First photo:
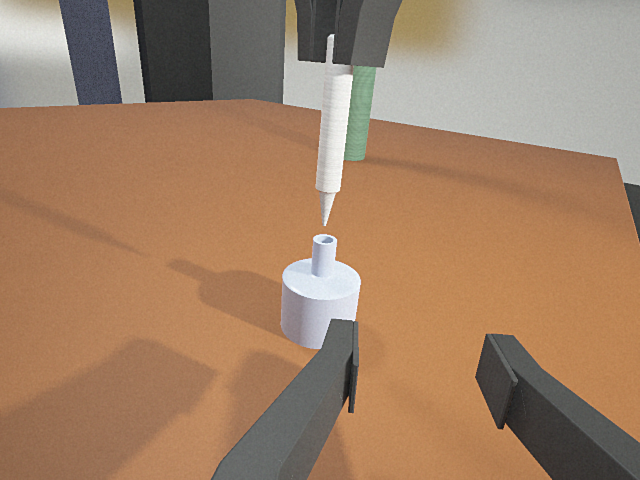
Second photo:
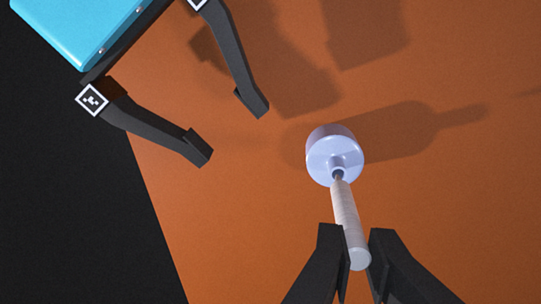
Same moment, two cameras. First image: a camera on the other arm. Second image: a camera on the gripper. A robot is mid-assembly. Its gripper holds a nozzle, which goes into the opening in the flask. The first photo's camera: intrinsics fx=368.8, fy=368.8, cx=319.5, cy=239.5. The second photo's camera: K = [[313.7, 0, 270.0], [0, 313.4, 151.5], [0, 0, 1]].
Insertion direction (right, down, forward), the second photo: [0.09, -0.35, 0.93]
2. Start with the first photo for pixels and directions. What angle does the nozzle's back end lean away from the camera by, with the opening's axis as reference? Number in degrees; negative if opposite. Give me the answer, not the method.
-0.5
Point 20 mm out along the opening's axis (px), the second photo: (341, 188)
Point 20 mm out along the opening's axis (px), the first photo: (328, 203)
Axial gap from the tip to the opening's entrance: 1.0 cm
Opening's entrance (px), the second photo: (338, 174)
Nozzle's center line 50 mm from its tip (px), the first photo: (334, 122)
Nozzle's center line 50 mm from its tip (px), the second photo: (346, 216)
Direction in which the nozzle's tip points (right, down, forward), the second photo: [0.10, -0.35, 0.93]
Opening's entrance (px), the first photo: (325, 239)
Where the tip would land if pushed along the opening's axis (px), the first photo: (322, 243)
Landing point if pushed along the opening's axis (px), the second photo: (335, 169)
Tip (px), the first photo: (324, 225)
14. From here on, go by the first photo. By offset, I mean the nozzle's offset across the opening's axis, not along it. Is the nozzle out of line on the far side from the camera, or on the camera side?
On the camera side, 5 mm.
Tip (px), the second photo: (336, 175)
